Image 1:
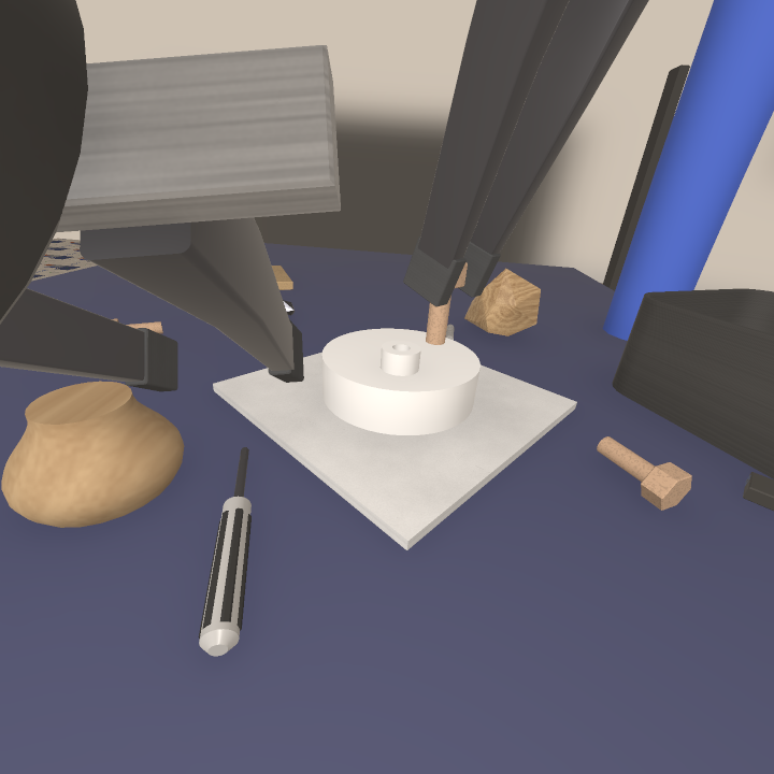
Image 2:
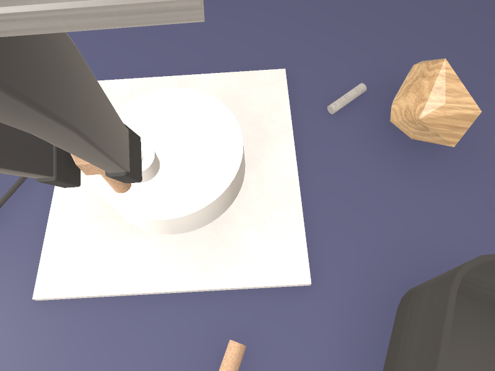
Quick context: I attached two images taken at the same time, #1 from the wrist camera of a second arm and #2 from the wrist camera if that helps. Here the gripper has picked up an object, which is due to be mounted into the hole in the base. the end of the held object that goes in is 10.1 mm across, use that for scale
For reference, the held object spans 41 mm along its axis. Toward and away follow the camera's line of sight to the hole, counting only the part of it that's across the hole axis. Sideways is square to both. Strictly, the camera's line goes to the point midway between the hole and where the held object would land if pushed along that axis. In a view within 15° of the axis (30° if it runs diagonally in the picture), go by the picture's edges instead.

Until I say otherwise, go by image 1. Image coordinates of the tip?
[435, 341]
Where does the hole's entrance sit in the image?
[401, 347]
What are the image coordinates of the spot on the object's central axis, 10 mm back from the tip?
[437, 323]
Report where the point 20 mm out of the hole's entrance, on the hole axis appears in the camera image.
[404, 313]
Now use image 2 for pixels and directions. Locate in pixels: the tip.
[122, 184]
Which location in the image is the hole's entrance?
[135, 156]
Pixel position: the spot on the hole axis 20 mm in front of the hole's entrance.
[124, 138]
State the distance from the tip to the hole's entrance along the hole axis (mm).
11.7
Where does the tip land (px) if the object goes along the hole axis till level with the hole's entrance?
[129, 193]
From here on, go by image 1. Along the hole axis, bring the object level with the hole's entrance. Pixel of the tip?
[432, 362]
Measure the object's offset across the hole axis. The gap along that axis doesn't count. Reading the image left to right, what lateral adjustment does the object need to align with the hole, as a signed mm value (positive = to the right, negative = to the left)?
-18.1 mm
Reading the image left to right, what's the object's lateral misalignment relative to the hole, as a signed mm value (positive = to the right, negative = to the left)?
+18.1 mm
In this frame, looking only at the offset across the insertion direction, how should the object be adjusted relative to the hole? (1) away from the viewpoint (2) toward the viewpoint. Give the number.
1
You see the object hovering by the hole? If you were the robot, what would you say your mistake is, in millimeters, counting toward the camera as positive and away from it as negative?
+16.5 mm
